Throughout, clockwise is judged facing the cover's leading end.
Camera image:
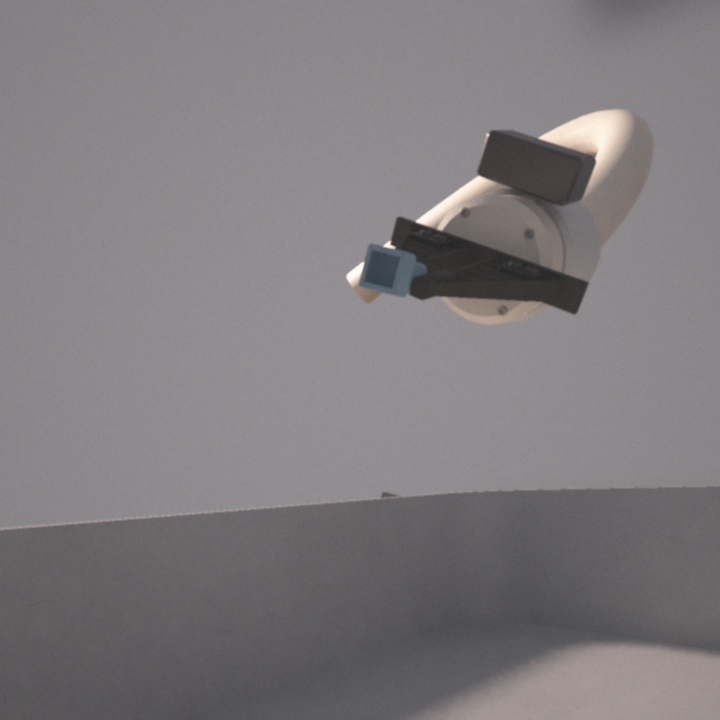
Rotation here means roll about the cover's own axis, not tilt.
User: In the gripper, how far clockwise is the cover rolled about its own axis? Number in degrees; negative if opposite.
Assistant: -7
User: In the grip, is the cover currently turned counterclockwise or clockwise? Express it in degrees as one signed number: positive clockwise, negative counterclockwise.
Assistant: -7
